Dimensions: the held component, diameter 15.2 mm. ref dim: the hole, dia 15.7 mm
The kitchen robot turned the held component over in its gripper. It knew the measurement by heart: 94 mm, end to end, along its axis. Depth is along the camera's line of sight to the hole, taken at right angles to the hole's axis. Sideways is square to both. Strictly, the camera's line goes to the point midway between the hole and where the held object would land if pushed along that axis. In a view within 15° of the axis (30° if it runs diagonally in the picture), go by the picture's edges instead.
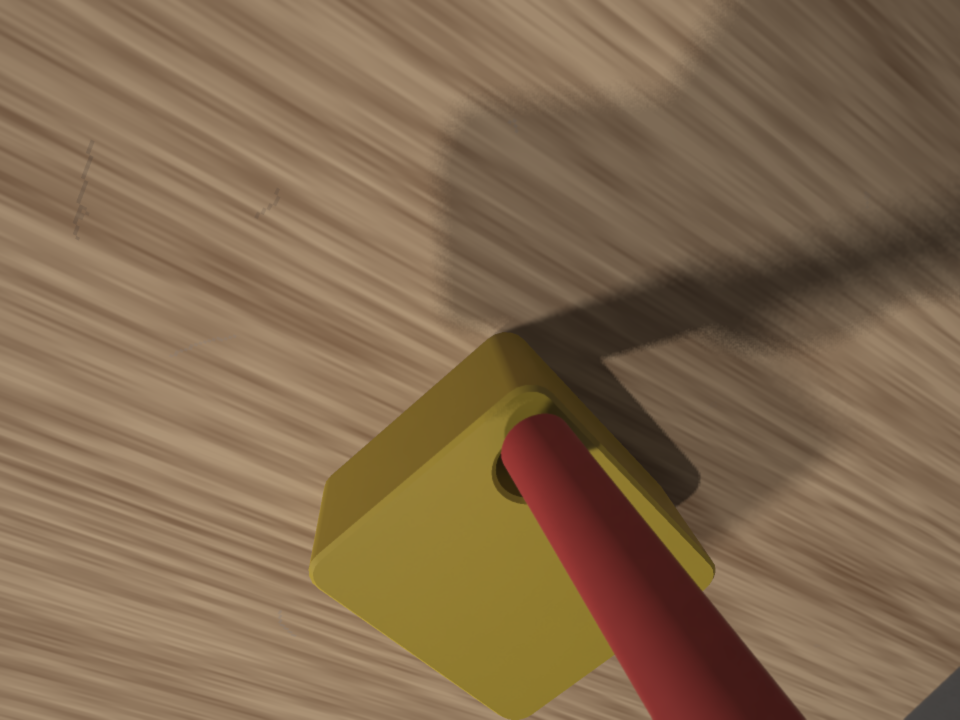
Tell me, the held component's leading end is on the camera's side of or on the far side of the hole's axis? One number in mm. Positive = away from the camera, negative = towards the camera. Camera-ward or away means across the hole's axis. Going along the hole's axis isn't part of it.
-8

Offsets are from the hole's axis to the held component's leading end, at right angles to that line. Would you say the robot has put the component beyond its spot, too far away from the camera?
No

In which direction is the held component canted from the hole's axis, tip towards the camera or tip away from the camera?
towards

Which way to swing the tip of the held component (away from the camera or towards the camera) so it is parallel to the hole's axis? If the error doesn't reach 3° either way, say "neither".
away
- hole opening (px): (532, 469)
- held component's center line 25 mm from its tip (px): (593, 528)
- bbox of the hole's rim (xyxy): [496, 437, 568, 500]
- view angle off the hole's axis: 35°
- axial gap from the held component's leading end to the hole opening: 4 mm
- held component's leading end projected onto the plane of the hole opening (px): (532, 436)
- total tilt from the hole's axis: 11°
